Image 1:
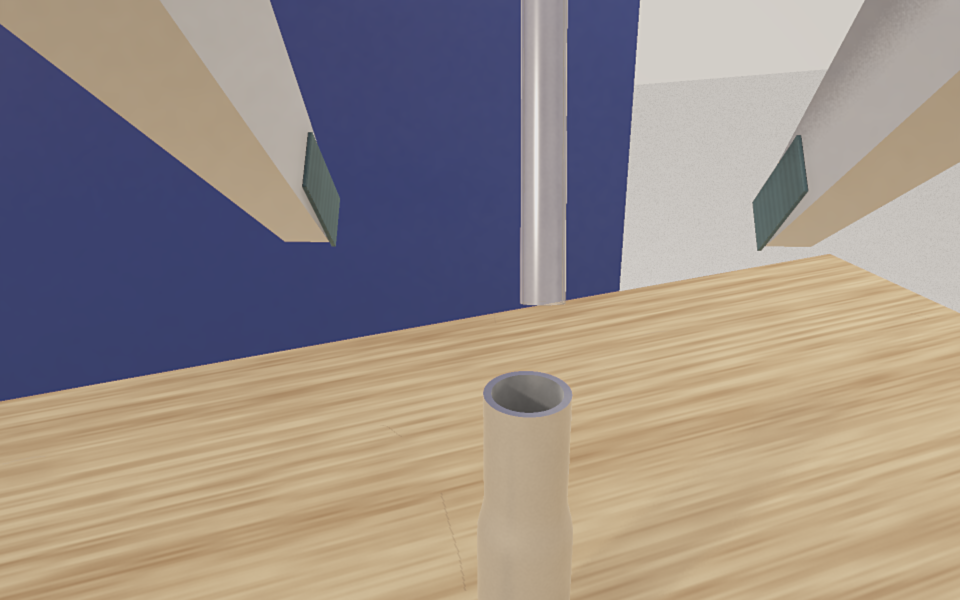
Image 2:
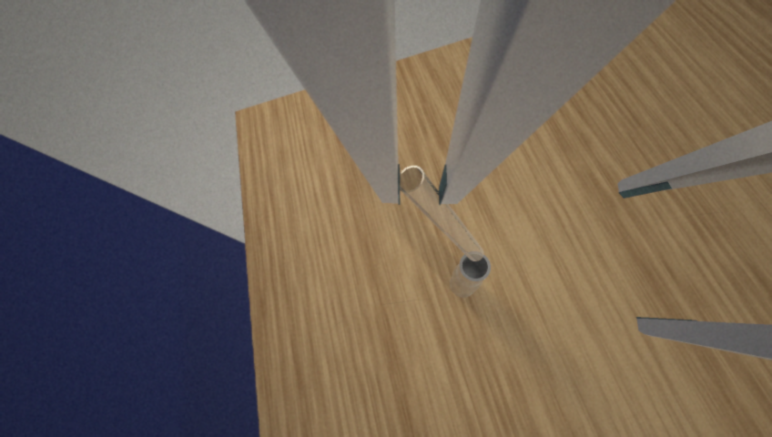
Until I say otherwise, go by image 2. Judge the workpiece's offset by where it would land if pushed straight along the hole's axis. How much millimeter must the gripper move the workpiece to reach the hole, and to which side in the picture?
2.4 mm to the right

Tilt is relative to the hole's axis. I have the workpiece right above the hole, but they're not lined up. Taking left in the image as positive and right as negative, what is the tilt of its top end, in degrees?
20°

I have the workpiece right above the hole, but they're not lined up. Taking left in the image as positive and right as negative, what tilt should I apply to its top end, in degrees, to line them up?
-20°

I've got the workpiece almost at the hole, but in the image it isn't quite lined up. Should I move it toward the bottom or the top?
bottom

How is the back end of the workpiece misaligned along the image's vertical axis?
Tilted up

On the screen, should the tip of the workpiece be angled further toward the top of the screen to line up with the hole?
Yes

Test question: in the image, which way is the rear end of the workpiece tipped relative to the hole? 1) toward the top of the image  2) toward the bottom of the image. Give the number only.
1
